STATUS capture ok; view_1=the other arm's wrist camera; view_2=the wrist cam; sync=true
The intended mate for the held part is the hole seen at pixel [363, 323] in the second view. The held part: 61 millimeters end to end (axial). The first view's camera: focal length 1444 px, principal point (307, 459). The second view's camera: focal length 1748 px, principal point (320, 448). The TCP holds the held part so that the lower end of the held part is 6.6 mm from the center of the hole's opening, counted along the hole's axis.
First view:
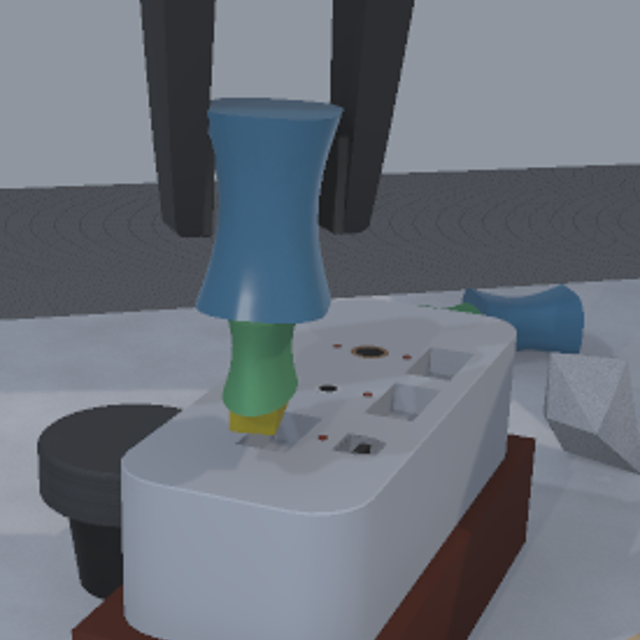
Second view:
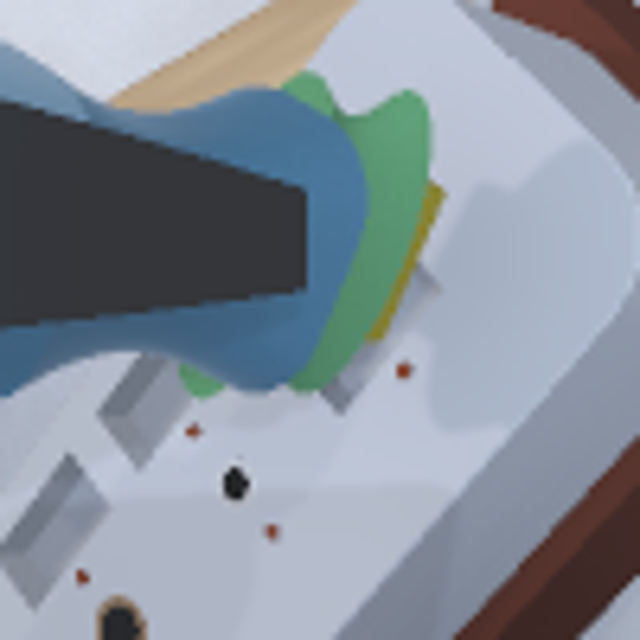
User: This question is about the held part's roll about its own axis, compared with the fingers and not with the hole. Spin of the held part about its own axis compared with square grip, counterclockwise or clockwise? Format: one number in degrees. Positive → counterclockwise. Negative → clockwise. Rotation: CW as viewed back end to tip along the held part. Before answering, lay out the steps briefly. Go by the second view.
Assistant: Across its tip, its midline runs from (357, 320) to (418, 176)
Square in the fingers, that would run from (387, 329) to (387, 169)
So it's rolled about 28° clockwise
So: -28
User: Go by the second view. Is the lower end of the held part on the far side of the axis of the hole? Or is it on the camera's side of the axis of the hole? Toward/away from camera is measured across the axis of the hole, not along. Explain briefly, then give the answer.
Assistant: The second view: tip at (387, 249), hole at (363, 323)
The first view: tip at (259, 419), hole at (280, 430)
Let g be the gap along the axis, d the offset away from the second view's camera, and s the offset downward in the second view
s ≈ -8.8 mm
In the second view it looks -2.0 mm out along the axis: 0.56 g + 0.83 d + 0.03 s = -2.0
In the first view it looks 2.2 mm out along the axis: 0.92 g + 0.09 d + 0.37 s = 2.2
Solving: g = 6.6 mm, d = -6.5 mm
So: camera's side
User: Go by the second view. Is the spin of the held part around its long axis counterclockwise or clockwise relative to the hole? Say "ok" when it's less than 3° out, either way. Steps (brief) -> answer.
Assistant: Across its tip, its midline runs from (357, 320) to (418, 176)
Matched to the hole, that would run from (344, 308) to (432, 187)
So it's rolled about 15° counterclockwise
So: counterclockwise
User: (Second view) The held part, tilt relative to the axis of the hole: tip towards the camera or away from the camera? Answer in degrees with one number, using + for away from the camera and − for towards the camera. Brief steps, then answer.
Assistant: If it were straight, the held part would be seen about 34° from end-on
It's seen about 36° from end-on
Its back end leans 36 - 34 = 2° away from the camera, so its tip points towards the camera
So: -2
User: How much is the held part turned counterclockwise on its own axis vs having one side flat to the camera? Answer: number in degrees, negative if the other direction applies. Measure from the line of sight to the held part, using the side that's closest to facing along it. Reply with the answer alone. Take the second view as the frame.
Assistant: -23
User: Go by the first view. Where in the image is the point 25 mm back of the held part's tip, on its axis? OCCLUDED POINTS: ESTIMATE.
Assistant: (264, 296)
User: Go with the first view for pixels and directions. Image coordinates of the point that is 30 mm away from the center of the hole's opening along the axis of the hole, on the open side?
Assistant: (283, 291)
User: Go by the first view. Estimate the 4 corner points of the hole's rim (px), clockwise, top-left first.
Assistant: (235, 443), (275, 409), (323, 418), (285, 453)
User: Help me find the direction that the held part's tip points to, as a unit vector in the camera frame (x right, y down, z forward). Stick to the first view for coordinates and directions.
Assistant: [-0.05, 0.94, 0.35]
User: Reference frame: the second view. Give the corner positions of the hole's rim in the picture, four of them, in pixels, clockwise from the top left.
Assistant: (387, 226), (443, 289), (340, 417), (287, 355)
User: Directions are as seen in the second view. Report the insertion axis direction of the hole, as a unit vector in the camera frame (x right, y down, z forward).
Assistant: [0.58, -0.01, 0.81]
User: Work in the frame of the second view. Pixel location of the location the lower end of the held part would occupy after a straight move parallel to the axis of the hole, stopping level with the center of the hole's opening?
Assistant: (418, 254)
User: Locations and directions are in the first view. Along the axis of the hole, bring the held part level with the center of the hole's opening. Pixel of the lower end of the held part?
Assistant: (258, 449)
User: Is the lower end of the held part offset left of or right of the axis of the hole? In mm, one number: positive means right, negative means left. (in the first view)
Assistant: -4.3
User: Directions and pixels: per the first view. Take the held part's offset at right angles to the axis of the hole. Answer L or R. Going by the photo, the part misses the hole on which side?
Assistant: L
